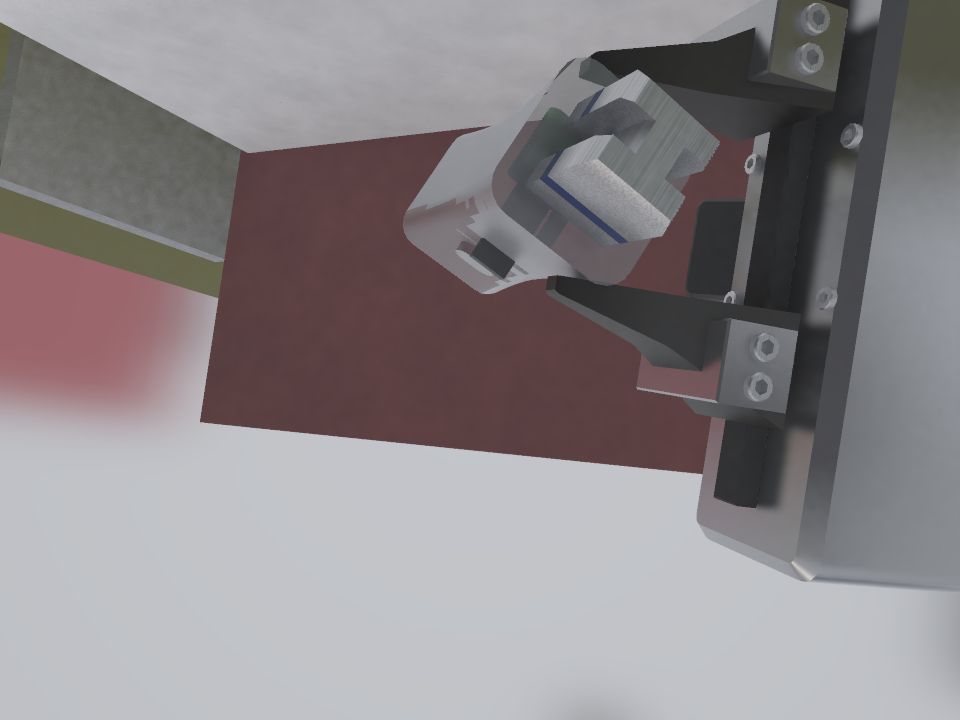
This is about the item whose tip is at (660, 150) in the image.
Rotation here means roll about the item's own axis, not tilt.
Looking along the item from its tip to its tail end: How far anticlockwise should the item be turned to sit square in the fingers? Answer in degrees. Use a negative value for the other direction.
25.2

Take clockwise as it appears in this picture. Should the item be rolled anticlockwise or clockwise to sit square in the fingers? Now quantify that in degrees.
25.2° anticlockwise

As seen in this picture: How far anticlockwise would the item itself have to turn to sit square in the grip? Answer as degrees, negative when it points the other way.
25.2

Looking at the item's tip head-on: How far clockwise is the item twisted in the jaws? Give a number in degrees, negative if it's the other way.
25.2
